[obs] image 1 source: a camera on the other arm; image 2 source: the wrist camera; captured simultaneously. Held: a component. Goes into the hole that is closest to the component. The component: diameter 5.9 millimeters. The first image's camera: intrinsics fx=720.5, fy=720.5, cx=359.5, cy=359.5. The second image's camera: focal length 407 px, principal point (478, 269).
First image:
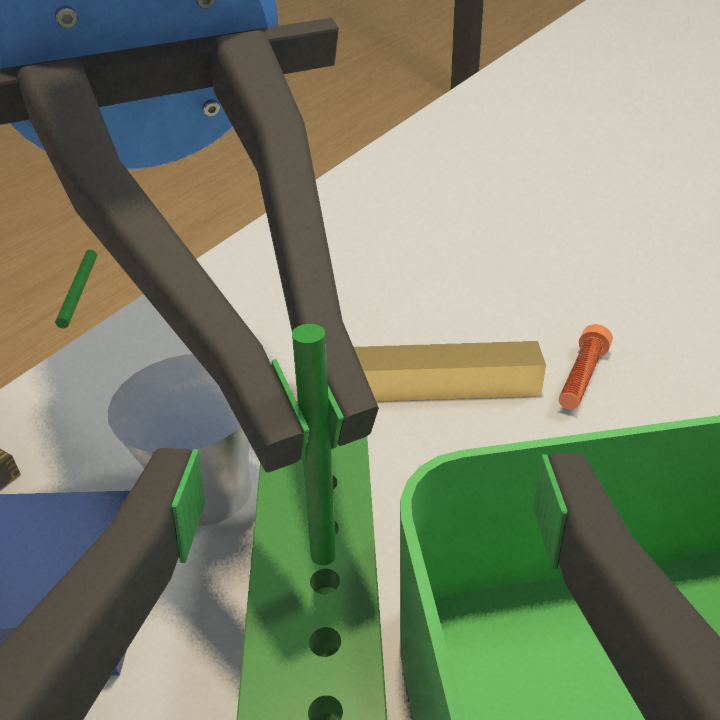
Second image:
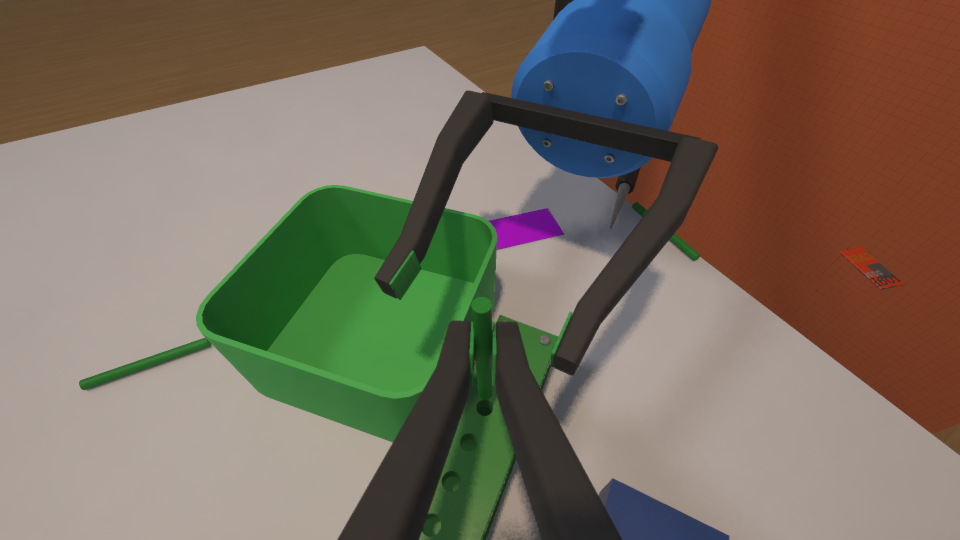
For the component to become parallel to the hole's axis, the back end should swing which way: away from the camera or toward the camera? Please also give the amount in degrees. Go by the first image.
Toward, 1°
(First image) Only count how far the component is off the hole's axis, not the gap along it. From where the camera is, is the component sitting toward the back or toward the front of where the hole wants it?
front
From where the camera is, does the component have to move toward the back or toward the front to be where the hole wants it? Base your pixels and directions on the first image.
back
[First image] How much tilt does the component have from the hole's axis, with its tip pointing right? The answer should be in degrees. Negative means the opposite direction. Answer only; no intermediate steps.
-1
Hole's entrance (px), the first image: (324, 581)
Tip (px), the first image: (323, 554)
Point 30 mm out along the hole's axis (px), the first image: (315, 497)
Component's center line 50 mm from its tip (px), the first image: (312, 385)
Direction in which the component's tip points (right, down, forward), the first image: [0.01, 0.80, 0.60]
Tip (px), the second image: (485, 393)
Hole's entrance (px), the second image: (484, 407)
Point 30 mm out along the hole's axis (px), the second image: (485, 375)
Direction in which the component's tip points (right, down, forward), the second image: [0.03, 0.65, 0.76]
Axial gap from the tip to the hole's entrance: 12 mm
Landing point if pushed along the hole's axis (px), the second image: (485, 404)
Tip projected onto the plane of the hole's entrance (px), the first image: (326, 585)
